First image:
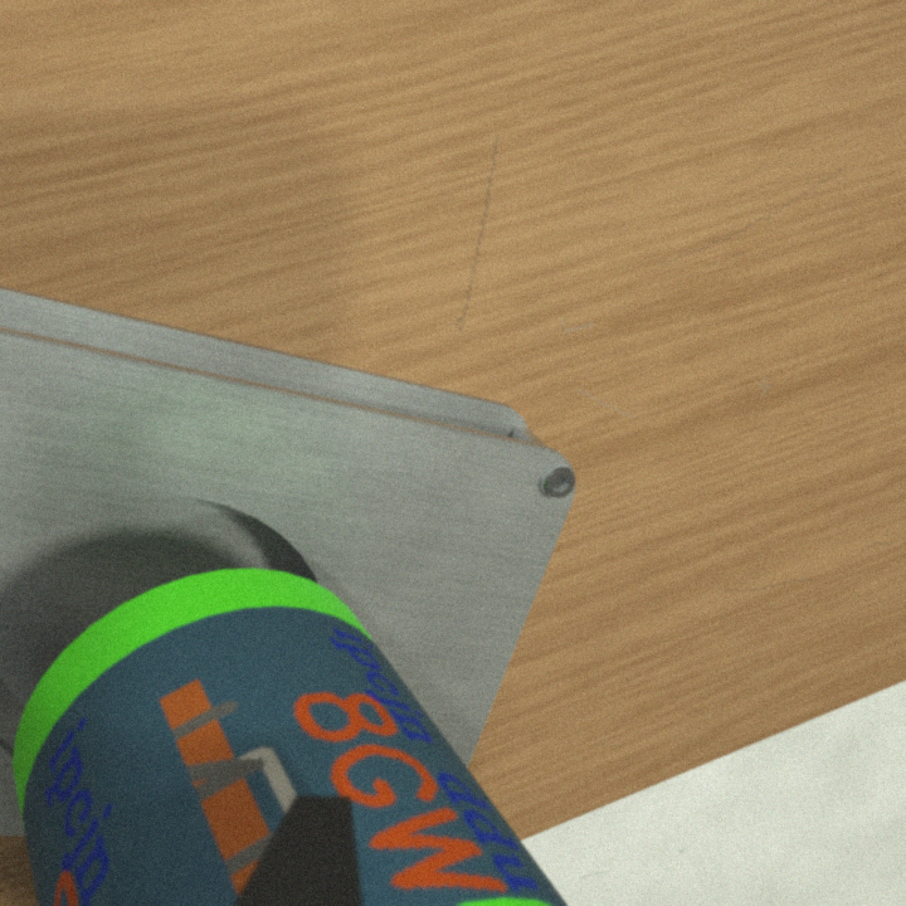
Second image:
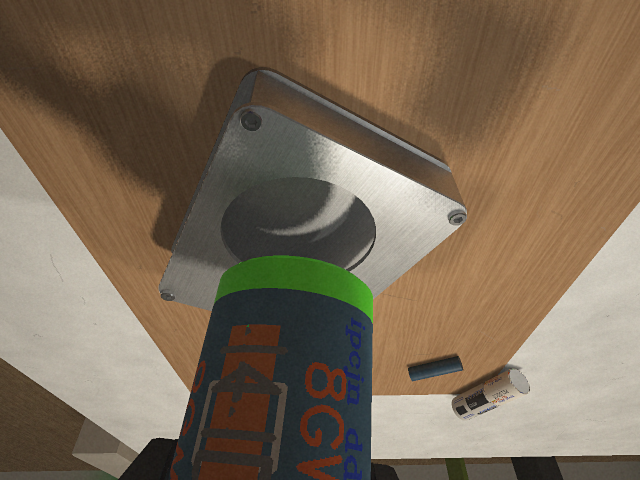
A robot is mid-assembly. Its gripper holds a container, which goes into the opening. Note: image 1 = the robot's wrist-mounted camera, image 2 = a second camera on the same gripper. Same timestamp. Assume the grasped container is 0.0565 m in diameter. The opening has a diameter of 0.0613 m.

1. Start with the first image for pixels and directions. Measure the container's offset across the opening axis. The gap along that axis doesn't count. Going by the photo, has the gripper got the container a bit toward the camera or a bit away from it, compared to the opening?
A bit toward the camera, 1 mm.

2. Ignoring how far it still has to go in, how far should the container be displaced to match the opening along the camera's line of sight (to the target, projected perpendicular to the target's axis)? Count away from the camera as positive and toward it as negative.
+1 mm

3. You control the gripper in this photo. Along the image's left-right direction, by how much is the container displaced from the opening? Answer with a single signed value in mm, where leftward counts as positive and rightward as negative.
-7 mm

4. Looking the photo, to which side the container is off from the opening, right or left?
Right

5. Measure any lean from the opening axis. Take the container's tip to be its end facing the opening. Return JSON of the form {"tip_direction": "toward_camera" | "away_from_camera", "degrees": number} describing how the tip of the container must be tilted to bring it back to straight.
{"tip_direction": "away_from_camera", "degrees": 3.9}

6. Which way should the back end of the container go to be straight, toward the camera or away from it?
Toward the camera, by 3.9°.

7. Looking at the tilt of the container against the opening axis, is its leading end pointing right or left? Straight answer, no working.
Left

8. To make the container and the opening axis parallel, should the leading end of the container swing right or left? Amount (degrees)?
10.7 degrees right
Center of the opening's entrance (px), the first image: (156,653)
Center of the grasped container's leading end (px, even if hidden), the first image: (204,715)
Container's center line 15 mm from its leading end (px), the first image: (233,779)
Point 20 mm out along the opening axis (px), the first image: (161,725)
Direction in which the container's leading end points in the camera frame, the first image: [-0.48, -0.42, 0.77]
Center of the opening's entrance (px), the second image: (299,238)
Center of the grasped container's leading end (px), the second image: (297,291)
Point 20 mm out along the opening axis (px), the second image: (297,279)
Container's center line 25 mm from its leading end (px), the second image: (288,358)
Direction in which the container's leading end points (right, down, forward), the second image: [0.09, -0.84, 0.54]
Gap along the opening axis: 21 mm
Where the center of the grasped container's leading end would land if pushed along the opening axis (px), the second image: (298,249)
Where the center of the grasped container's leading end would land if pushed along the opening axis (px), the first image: (194,643)
